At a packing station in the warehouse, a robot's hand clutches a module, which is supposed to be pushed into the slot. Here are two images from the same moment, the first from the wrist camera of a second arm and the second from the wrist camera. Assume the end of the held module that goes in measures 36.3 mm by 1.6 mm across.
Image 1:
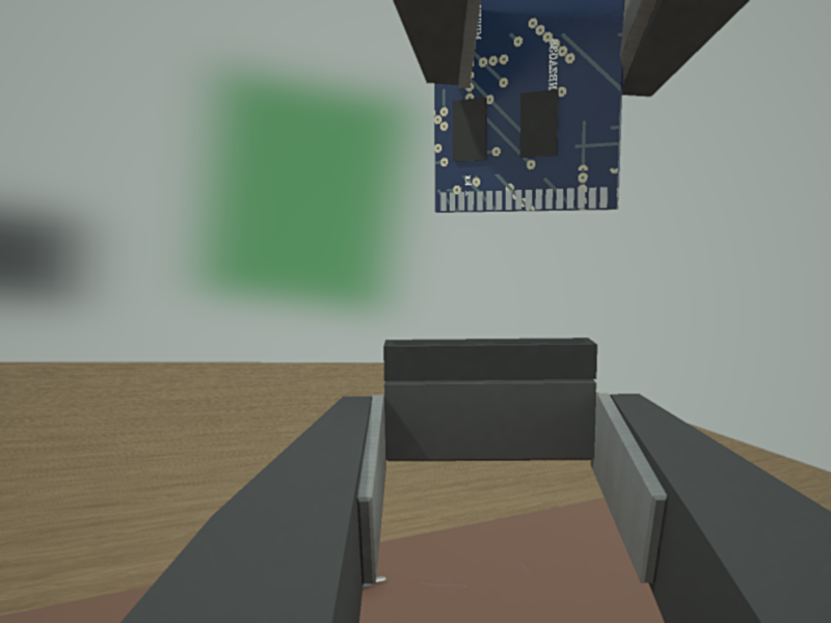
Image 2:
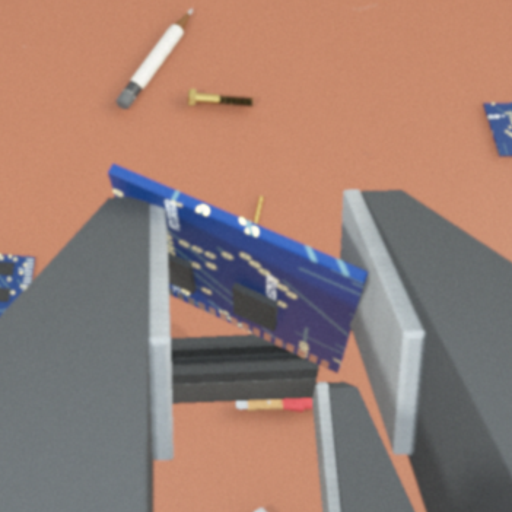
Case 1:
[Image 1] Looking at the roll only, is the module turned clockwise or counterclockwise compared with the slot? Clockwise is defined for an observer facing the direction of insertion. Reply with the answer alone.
Clockwise

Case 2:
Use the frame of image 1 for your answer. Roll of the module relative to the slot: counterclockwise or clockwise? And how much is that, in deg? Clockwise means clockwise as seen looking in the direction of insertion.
Clockwise, 28 degrees
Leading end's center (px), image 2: [237, 321]
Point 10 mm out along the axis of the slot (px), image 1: [488, 292]

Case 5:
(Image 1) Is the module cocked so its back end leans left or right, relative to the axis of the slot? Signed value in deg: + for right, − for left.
0
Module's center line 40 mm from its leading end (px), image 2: [232, 227]

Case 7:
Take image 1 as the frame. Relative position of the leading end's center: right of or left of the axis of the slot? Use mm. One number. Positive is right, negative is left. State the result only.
6

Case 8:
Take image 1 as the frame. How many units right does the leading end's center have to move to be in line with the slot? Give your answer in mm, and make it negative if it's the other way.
-6
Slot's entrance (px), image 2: [208, 354]

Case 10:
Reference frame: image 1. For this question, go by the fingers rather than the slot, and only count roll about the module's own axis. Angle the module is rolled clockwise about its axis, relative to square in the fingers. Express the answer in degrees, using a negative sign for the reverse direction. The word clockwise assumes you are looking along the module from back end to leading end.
28
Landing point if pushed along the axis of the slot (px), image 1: [519, 343]
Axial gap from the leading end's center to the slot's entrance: 26 mm
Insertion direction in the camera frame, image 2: [0.10, 0.54, 0.84]

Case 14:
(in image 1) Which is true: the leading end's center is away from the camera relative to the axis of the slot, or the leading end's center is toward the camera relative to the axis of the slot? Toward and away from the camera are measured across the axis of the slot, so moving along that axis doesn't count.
Toward
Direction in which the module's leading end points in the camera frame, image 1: [0.01, 0.99, 0.14]
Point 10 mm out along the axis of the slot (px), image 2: [206, 339]
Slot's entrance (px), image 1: [488, 341]
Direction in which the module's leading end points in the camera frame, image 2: [0.10, 0.54, 0.84]
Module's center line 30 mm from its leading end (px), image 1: [522, 47]
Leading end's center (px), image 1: [520, 211]
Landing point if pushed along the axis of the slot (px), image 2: [239, 363]
